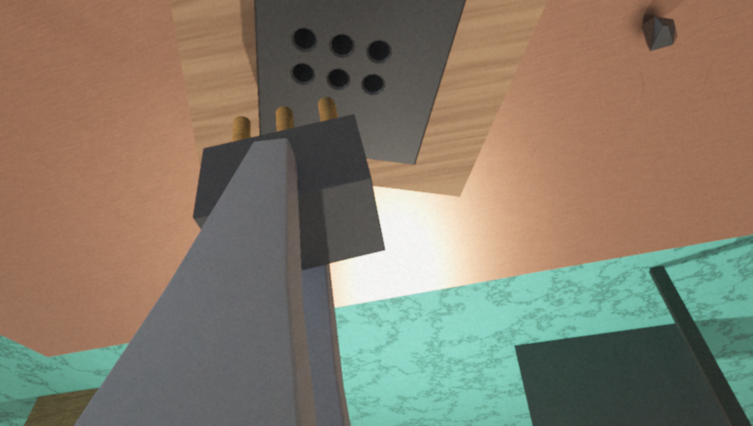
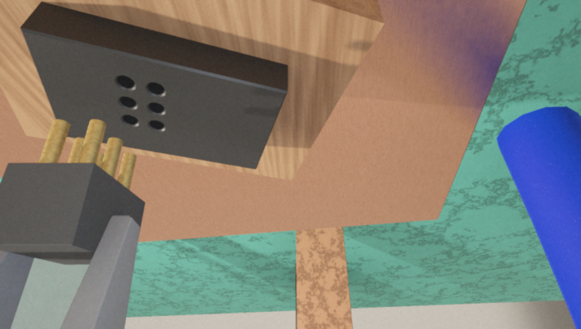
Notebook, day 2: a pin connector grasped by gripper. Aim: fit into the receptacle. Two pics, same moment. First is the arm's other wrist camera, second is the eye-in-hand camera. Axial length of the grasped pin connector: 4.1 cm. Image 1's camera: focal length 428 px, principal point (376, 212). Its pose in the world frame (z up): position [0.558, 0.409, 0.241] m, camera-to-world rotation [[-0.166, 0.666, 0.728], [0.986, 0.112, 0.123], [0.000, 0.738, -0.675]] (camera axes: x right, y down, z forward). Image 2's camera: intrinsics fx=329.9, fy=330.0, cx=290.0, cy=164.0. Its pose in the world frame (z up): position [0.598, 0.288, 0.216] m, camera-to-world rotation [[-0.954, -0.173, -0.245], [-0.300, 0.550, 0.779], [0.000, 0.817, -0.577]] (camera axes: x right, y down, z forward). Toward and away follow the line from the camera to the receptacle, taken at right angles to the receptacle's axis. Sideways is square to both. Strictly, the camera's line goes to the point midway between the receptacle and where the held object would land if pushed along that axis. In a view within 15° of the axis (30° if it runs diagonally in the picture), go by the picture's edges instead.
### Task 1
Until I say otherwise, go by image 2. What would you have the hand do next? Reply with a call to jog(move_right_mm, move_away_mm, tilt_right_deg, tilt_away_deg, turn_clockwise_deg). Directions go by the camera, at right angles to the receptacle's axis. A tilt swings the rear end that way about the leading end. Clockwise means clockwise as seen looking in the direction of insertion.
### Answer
jog(9.8, 9.4, -6, -9, 17)
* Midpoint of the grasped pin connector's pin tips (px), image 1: (290, 131)
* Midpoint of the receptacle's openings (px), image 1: (340, 63)
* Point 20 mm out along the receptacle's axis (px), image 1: (336, 96)
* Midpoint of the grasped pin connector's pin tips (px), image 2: (99, 140)
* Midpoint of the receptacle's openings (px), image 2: (142, 106)
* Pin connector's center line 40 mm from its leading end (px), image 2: (68, 253)
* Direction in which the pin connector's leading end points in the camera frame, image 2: [0.00, -0.91, 0.41]
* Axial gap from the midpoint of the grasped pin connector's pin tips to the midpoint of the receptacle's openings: 30.8 mm
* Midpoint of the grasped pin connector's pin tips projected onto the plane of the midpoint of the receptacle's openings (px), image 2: (124, 83)
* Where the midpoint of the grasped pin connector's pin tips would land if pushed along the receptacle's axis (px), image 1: (302, 75)
